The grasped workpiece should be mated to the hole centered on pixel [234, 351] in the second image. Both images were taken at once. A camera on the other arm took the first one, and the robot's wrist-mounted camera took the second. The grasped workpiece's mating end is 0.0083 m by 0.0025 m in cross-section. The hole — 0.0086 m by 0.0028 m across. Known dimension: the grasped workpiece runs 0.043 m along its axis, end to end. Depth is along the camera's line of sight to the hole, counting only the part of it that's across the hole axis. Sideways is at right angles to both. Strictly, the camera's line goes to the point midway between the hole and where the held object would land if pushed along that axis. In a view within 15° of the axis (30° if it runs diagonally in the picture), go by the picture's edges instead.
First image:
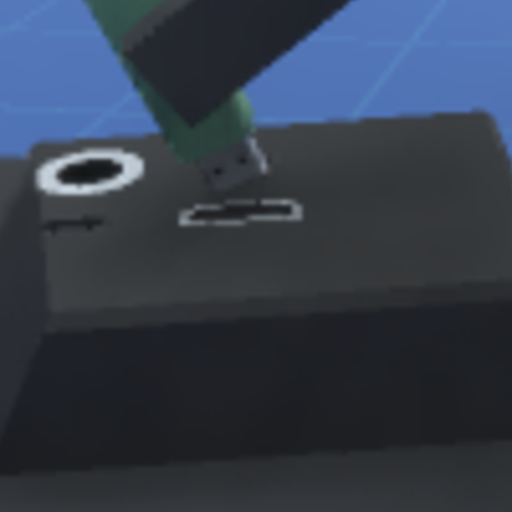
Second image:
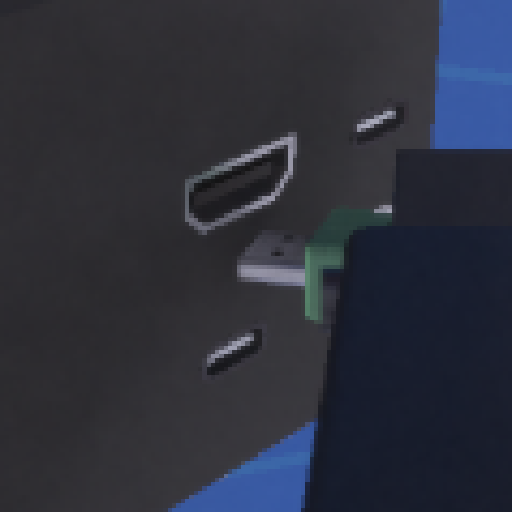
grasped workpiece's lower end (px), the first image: x=242, y=181
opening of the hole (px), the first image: x=244, y=161
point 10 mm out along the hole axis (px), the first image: x=237, y=94
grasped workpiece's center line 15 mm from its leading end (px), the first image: x=189, y=88
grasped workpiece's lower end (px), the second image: x=250, y=254
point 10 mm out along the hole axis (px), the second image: x=315, y=385
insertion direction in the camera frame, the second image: [-0.82, -0.23, 0.52]
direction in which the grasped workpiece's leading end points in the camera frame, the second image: [-0.97, -0.08, 0.21]
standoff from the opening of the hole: 1.6 mm
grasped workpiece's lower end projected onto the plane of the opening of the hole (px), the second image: x=237, y=249
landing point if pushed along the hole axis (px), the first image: x=243, y=192
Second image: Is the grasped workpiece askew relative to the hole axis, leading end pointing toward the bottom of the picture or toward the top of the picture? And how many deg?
14.2 deg down
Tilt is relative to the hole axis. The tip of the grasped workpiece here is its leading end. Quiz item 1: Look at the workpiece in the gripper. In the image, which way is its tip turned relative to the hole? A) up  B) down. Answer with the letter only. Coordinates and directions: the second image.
B
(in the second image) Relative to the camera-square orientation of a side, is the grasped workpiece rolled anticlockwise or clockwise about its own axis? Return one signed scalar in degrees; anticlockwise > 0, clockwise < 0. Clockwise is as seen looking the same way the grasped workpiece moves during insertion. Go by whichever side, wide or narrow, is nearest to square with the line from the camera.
24.6
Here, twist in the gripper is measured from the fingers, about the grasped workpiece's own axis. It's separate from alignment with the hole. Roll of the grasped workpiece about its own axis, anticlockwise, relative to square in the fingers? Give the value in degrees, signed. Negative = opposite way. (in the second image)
-7.3
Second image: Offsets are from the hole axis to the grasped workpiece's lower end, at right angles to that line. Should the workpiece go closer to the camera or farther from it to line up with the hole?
Farther
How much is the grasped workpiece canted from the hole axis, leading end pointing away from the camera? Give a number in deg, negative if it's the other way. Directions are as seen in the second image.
-16.9
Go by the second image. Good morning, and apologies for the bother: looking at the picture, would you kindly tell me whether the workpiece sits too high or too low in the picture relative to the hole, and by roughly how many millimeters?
Too high, by 9.2 mm
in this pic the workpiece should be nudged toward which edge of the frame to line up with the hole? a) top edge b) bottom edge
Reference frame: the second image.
b
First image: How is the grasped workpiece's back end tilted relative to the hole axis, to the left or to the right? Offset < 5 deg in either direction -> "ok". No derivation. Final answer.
left
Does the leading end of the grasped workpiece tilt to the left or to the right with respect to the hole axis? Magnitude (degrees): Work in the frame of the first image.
21.9 deg right
